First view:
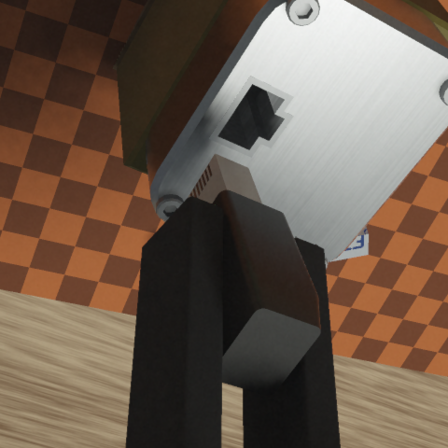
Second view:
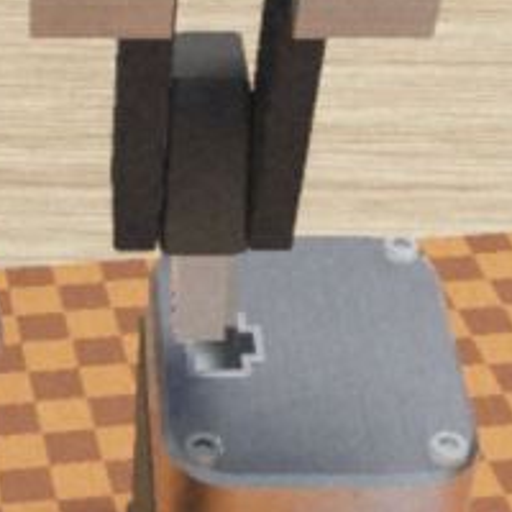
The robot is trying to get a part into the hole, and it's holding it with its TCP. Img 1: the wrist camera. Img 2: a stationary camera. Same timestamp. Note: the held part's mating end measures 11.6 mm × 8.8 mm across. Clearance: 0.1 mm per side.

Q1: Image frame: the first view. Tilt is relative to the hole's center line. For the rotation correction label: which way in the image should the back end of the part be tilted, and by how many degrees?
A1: Left, 3°
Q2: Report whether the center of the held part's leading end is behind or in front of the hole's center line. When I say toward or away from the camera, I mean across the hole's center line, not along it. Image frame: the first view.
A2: behind
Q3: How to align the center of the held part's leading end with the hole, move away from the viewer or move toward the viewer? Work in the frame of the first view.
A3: toward
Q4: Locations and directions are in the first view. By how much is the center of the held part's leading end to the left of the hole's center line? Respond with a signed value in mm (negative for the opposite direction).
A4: 9
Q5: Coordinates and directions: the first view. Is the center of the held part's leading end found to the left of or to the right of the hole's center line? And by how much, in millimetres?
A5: left, 9 mm
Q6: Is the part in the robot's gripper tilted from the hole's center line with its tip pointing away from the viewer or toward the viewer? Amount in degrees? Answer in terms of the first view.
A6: away, 4°
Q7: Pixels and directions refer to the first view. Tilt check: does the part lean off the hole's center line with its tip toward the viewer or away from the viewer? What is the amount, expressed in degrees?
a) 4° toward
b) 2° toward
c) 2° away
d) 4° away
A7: d
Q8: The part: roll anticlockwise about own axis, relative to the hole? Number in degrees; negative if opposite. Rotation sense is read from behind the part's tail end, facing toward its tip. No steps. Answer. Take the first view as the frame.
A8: 0
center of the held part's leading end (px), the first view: x=214, y=187
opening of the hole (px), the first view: x=250, y=117
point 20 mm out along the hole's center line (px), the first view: x=270, y=183
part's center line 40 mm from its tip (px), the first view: x=263, y=346
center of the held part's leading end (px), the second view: x=196, y=317
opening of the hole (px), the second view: x=216, y=343
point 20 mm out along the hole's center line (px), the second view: x=224, y=235
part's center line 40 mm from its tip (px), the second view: x=206, y=64
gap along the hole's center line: 12 mm
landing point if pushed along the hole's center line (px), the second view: x=192, y=384
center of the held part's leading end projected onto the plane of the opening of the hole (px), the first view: x=205, y=147
